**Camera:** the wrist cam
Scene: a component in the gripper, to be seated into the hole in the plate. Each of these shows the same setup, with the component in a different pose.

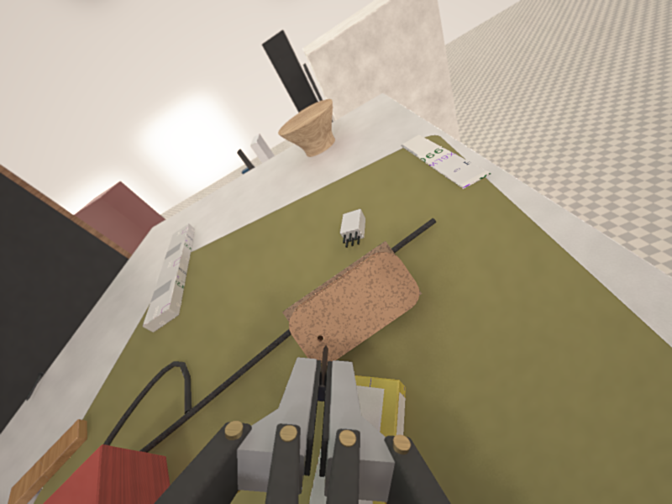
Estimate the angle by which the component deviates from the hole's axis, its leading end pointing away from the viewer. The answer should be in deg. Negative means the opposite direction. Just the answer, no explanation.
-7.1

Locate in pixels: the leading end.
[326, 345]

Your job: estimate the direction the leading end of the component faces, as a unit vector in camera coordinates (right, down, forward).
[0.01, -0.13, 0.99]

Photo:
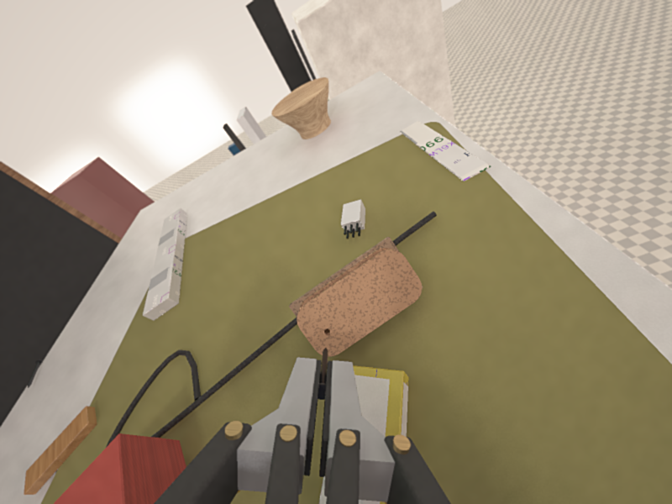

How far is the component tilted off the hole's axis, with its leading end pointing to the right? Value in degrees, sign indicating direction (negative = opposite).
2.5

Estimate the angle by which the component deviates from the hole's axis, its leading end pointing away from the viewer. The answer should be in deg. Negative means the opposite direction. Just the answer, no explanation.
0.9

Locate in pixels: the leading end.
[325, 347]

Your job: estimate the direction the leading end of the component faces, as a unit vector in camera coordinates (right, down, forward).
[0.00, -0.07, 1.00]

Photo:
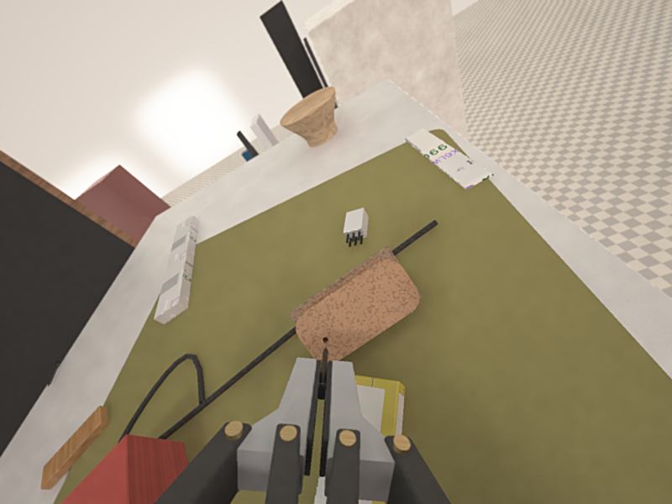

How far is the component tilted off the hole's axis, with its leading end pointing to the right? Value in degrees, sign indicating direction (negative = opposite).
0.1

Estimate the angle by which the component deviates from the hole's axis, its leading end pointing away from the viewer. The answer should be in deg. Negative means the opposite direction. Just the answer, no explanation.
0.0

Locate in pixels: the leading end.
[325, 347]

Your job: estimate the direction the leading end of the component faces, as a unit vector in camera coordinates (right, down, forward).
[0.00, -0.07, 1.00]

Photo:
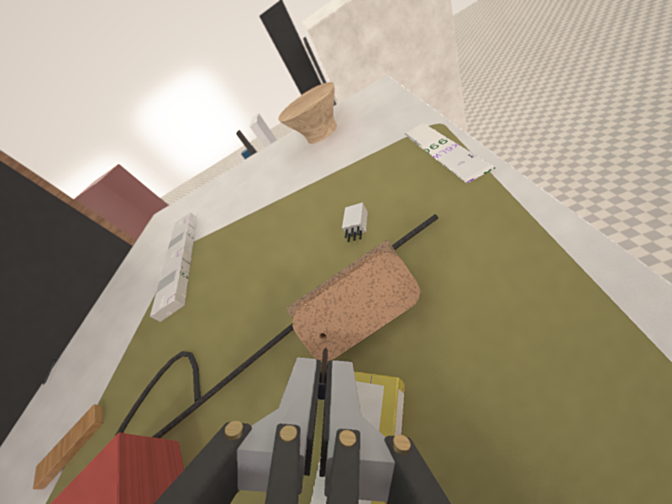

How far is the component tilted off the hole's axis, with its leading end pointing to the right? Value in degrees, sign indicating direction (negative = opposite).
0.0

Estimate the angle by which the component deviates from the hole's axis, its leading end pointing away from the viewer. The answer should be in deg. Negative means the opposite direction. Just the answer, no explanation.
0.0

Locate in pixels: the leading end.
[325, 347]

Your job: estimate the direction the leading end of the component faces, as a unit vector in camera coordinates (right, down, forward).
[0.00, -0.07, 1.00]
